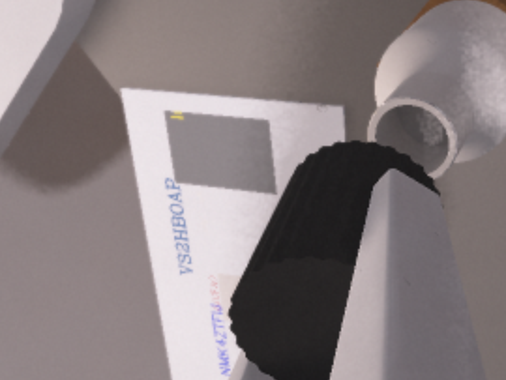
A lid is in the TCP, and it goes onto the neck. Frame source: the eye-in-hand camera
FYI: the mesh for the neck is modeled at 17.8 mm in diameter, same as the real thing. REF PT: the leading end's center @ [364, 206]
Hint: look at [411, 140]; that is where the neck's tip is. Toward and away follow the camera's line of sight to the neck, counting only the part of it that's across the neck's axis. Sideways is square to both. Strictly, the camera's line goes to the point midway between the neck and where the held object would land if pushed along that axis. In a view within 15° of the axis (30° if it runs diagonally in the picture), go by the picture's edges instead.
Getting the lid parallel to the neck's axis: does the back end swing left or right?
Left
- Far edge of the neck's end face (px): [388, 173]
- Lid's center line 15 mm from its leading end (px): [342, 275]
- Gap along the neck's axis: 24.5 mm
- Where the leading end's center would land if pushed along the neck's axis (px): [411, 140]
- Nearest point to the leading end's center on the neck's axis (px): [364, 206]
